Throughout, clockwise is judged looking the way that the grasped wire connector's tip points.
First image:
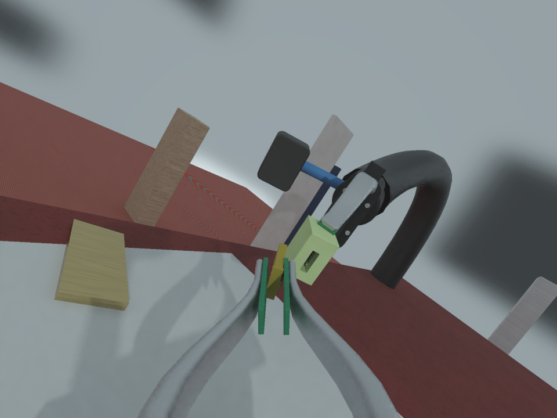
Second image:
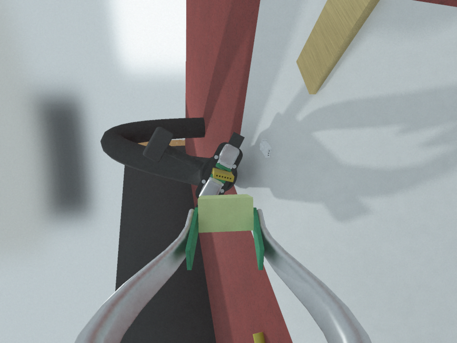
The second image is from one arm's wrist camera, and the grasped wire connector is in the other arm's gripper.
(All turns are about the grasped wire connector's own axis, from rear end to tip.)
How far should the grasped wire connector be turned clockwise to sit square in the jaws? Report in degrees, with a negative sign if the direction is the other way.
-15

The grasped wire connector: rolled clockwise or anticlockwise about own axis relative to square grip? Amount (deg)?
Clockwise, 15°
